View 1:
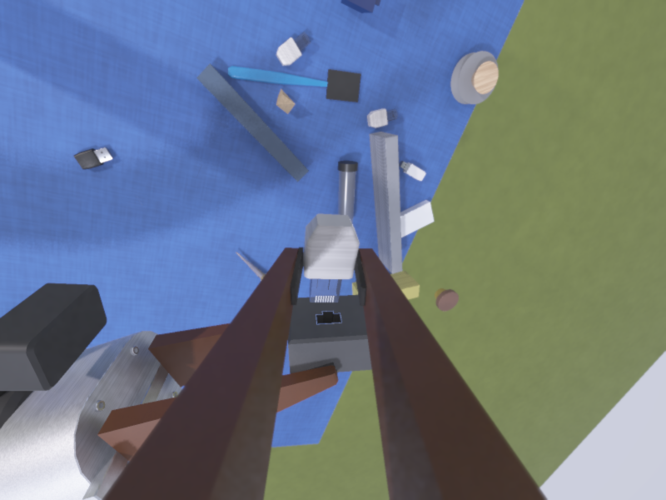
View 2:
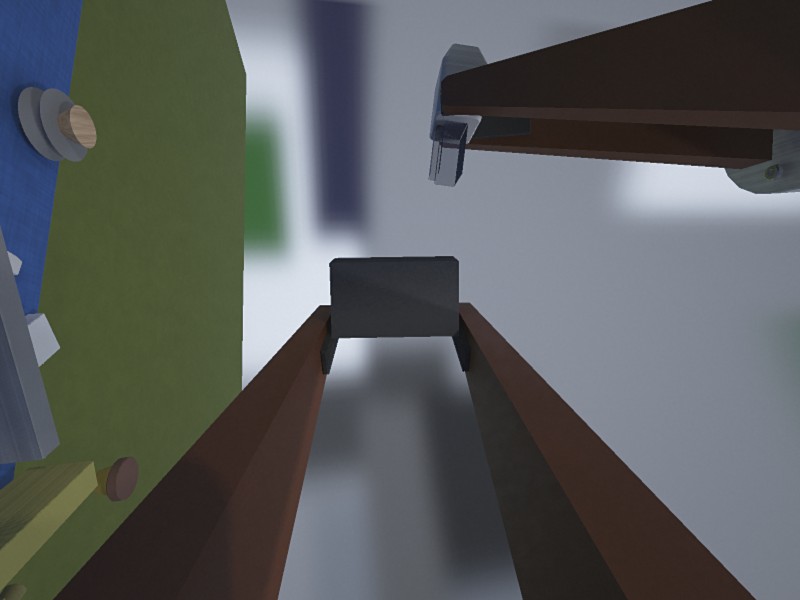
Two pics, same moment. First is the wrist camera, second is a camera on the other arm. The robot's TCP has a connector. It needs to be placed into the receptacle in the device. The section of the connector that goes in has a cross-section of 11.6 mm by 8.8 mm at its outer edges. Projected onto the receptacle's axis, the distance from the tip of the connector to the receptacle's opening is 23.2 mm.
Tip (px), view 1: (323, 297)
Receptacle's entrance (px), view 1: (328, 318)
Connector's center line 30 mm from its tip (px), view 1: (331, 236)
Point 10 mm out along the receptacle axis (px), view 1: (329, 302)
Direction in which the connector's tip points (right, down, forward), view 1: [-0.12, 0.82, 0.56]
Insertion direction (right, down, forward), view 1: [-0.02, 0.89, 0.45]
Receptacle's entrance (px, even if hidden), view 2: (403, 258)
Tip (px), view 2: (447, 180)
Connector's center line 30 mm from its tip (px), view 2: (459, 81)
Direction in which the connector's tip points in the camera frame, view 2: [-0.12, 0.99, 0.01]
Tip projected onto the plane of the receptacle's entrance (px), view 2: (447, 257)
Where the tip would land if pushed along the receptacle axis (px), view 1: (323, 338)

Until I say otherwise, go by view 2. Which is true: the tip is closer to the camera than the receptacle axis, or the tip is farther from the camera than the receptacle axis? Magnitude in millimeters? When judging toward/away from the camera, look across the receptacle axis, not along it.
Closer, 2.7 mm

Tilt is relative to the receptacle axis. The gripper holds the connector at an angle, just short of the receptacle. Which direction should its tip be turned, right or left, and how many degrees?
Right, 7 degrees

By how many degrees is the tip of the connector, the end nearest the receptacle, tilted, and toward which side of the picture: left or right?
7° to the left

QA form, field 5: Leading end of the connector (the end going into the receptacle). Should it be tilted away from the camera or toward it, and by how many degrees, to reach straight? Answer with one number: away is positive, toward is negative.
6°

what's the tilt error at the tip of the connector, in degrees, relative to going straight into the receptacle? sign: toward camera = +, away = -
+6°

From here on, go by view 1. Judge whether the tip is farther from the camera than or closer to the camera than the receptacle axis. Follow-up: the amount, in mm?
Closer, 13.9 mm

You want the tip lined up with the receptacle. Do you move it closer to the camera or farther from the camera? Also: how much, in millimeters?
Farther, 13.9 mm

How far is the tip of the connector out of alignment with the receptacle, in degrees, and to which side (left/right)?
6 degrees, left

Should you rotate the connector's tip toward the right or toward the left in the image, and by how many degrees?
Toward the right, 6°
